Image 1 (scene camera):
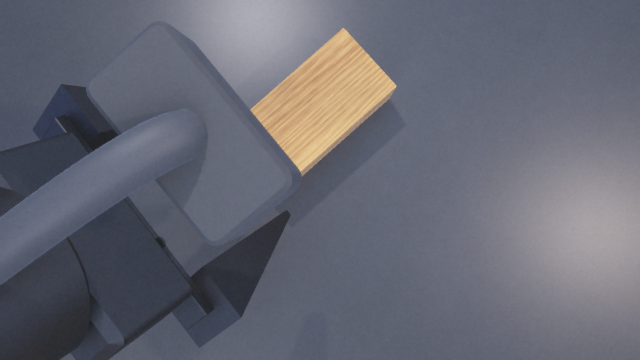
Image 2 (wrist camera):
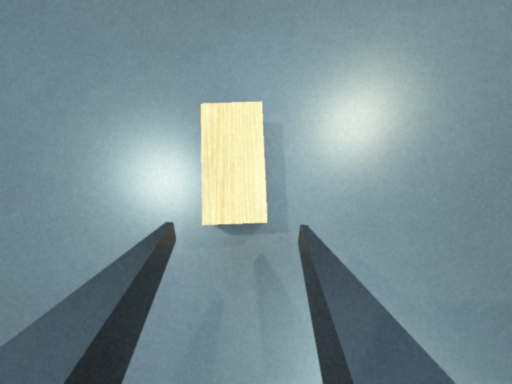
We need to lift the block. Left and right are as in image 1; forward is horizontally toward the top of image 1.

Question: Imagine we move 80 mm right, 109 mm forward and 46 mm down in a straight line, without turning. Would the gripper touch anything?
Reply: No.
